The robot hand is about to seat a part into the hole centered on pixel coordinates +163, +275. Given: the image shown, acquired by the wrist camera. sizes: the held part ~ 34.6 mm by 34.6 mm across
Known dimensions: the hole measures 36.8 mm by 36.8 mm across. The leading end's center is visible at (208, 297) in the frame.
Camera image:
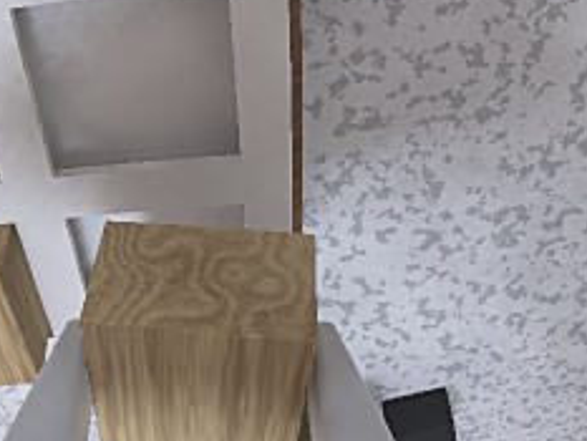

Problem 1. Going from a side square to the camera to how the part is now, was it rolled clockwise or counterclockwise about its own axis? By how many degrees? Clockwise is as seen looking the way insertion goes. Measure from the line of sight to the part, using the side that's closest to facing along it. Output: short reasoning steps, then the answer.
Across its leading end, its midline runs from (113, 290) to (304, 304)
Square to the camera, that would run from (113, 286) to (303, 308)
So it's rolled about 4° counterclockwise
Answer: 4° counterclockwise
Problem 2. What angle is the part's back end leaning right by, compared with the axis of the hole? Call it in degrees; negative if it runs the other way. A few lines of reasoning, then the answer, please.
Leading end at (208, 297)
20 mm back along its center line: (198, 386)
If it were straight, that would be at (209, 386)
The difference has a component of 11.4 px left
At about 6.13 px/mm, that's 11.4 / 6.13 = 1.9 mm
Its back end leans asin(1.9 / 20) = 5° that way, so its leading end points right
Answer: -5
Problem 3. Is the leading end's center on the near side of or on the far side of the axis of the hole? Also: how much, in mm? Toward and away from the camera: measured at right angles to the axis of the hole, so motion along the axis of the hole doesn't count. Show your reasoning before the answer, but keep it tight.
Leading end at (208, 297), hole at (163, 275)
Gap along the axis ≈ 23.1 mm
Pushed straight in, it lands at (207, 214)
Its miss has a component of 61.3 px to the near side
Scale that way ≈ 3.5 px/mm
Offset = 61.3 / 3.5 = 17.5 mm
Answer: 17.5 mm to the near side
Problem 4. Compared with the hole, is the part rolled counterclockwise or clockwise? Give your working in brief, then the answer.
Across its leading end, its midline runs from (113, 290) to (304, 304)
Matched to the hole, that would run from (115, 296) to (304, 298)
So it's rolled about 5° clockwise
Answer: Clockwise
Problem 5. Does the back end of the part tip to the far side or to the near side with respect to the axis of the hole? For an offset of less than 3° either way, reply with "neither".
neither
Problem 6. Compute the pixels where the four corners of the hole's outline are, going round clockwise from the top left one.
(63, 218), (243, 204), (250, 325), (96, 334)
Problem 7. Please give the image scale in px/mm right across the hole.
4.6
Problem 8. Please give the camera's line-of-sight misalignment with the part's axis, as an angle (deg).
47
